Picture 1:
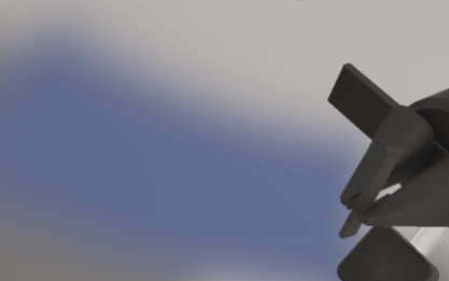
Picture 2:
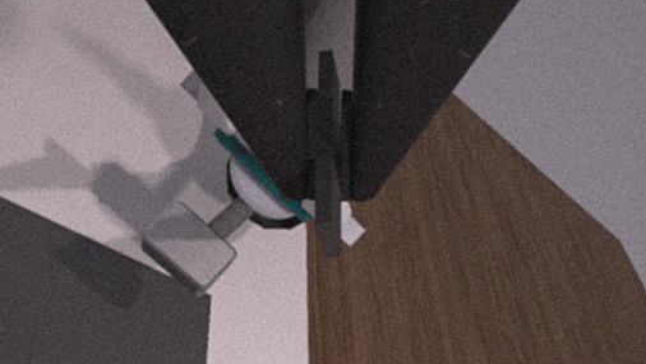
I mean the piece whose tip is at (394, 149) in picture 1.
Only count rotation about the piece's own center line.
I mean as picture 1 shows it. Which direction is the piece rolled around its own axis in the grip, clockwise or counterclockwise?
Clockwise
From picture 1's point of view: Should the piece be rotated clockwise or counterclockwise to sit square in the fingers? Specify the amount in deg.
Counterclockwise, 13°
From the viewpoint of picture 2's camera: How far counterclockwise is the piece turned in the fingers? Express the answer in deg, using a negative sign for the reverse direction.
13
